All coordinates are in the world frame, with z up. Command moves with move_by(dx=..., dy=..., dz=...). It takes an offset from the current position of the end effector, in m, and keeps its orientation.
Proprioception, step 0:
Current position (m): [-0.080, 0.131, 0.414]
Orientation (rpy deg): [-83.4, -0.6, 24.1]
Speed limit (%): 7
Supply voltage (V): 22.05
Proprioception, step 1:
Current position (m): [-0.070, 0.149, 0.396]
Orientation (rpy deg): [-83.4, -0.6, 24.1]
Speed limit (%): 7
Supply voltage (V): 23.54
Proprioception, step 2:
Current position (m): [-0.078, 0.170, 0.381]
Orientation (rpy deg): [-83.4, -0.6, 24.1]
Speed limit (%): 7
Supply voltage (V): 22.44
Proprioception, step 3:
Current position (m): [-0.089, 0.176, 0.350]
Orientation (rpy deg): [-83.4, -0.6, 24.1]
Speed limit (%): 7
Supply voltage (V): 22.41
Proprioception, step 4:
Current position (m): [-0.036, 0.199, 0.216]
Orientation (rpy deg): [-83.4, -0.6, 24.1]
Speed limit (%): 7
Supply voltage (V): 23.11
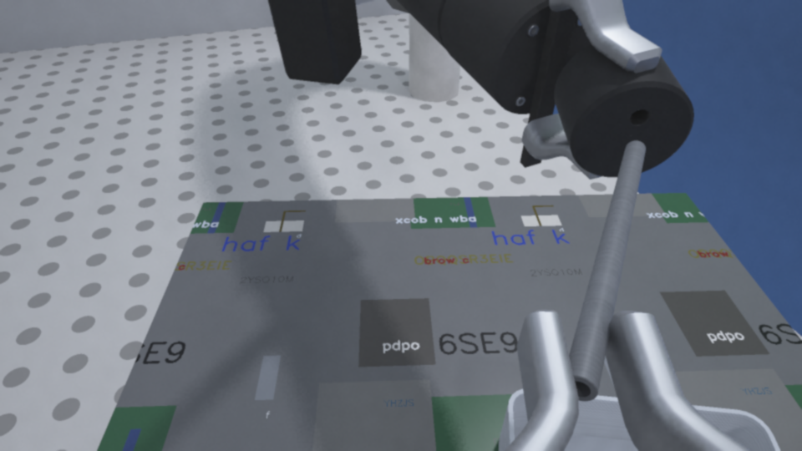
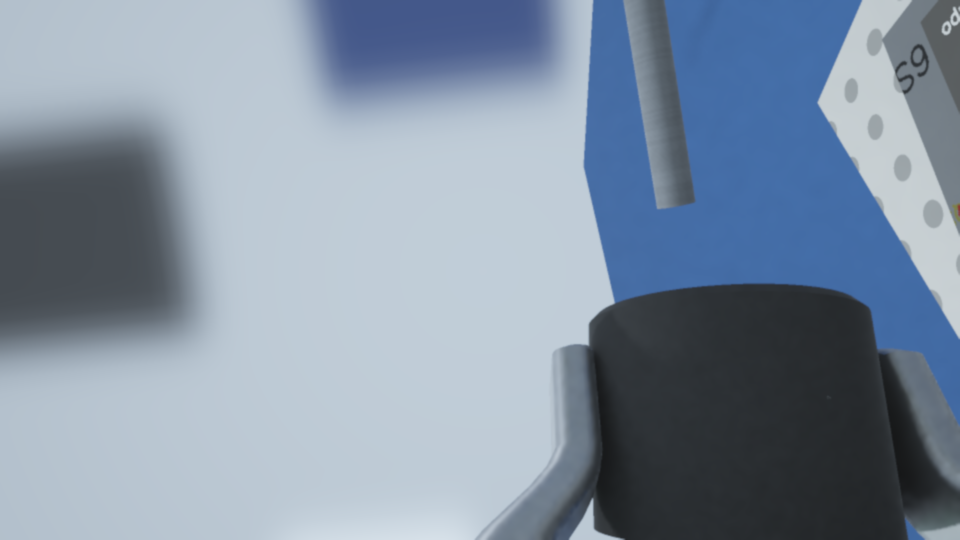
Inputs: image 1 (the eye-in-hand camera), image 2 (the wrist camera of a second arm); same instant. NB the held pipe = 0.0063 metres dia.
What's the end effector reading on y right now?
0.199 m
